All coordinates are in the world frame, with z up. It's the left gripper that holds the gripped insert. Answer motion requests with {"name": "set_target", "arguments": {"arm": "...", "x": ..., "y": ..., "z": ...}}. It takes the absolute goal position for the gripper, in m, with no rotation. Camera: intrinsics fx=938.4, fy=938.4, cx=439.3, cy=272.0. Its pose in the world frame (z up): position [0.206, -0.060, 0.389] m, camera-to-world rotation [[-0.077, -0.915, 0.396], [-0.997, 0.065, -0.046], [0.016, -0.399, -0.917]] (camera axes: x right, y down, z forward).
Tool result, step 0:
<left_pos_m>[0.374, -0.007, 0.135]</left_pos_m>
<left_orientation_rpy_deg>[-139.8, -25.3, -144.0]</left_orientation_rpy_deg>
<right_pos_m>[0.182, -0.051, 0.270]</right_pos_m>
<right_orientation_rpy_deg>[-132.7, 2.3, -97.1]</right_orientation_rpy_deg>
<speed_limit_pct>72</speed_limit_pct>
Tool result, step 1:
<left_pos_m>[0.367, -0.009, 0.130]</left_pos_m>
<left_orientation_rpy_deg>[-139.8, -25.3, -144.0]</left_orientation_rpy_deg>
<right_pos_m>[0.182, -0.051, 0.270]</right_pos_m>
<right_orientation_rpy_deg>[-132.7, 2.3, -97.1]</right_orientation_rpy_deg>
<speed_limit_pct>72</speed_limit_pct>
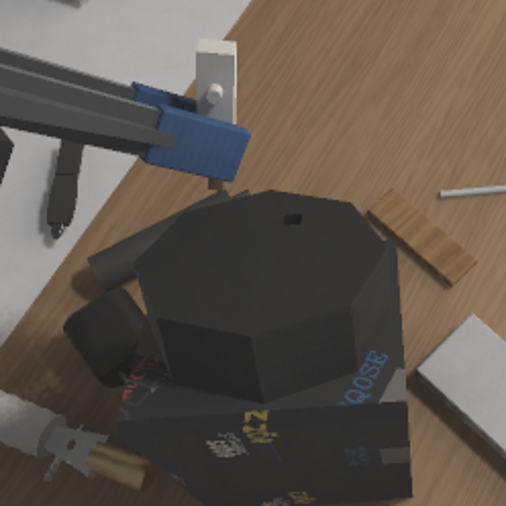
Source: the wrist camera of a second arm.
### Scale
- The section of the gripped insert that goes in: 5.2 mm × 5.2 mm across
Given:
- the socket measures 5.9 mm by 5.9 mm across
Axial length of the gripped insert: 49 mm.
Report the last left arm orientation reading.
[-139.8, -25.3, -144.0]
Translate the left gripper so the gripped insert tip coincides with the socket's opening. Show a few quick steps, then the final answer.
Now at [0.367, -0.009, 0.130]
Move by [-0.017, -0.025, 0.007]
x: 0.367 - 0.017 = 0.350
y: -0.009 - 0.025 = -0.034
z: 0.130 + 0.007 = 0.137
=> {"name": "set_target", "arguments": {"arm": "left", "x": 0.350, "y": -0.034, "z": 0.137}}
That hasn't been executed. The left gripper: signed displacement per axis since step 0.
[-0.007, -0.002, -0.005]
